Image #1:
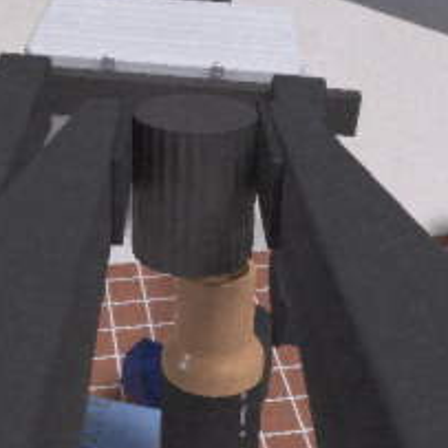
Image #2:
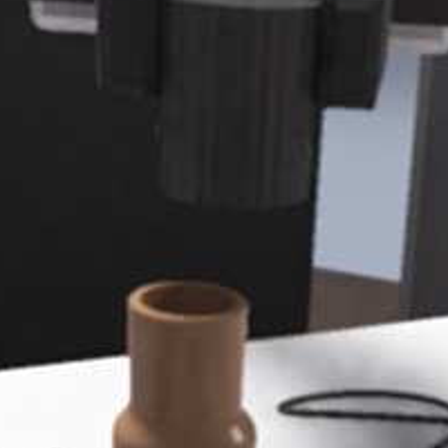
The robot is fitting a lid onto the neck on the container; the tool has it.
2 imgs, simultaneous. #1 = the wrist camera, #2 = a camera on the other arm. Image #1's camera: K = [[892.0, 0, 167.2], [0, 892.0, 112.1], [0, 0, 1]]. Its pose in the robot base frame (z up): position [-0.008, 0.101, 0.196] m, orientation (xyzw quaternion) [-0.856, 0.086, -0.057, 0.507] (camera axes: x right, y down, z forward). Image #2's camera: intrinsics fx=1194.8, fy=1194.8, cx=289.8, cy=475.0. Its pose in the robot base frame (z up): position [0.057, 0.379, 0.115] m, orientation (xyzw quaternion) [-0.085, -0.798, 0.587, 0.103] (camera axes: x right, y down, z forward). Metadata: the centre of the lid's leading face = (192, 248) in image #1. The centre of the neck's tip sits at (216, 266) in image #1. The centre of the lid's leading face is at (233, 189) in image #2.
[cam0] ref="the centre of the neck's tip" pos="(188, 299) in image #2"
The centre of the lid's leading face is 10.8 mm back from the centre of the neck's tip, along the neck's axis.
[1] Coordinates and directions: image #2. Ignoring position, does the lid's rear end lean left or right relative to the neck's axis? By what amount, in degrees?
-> 0 degrees
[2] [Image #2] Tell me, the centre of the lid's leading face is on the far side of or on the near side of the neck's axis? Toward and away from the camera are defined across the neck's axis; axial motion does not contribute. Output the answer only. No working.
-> far side
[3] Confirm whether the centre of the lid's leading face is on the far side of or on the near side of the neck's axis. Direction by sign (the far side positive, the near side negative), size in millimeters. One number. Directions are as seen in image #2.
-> 14.5
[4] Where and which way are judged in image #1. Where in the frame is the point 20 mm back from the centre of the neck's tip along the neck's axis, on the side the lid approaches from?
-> (220, 166)
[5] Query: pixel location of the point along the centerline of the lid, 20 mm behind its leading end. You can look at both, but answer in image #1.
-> (195, 136)
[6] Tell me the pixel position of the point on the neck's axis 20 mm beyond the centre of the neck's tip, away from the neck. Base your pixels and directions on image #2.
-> (192, 140)
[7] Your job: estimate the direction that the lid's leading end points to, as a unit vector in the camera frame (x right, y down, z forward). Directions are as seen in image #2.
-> [-0.07, 0.89, 0.46]
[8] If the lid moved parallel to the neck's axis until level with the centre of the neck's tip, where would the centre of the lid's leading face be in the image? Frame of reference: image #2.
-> (229, 267)
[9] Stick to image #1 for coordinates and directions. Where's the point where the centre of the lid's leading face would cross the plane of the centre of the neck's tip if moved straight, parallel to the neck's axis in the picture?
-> (190, 306)
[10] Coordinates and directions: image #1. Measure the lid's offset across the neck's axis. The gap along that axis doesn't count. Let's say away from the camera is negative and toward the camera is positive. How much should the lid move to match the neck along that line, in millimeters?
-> -14.9 mm
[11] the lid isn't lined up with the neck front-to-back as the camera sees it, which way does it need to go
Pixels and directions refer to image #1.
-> back, away from the camera
